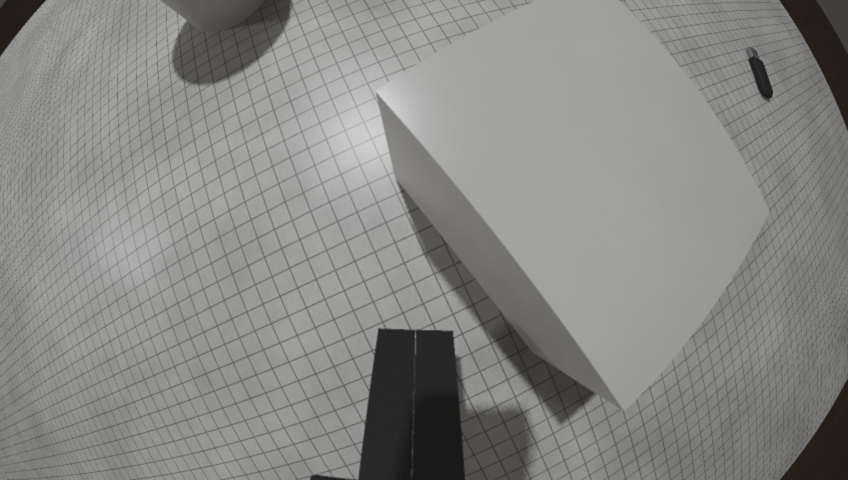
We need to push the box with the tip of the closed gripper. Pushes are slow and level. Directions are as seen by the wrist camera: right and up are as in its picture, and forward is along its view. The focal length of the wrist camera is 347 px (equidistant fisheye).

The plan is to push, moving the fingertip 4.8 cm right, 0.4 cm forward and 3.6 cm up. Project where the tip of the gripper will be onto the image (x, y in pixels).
(545, 247)

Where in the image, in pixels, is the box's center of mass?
(572, 187)

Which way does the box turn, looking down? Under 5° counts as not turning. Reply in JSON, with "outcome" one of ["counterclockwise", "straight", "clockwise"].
{"outcome": "counterclockwise"}
